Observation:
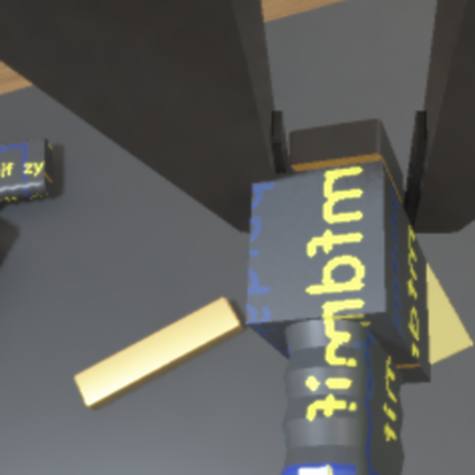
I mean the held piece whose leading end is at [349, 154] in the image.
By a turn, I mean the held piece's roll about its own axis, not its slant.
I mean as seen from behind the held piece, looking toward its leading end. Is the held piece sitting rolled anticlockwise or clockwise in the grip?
Anticlockwise
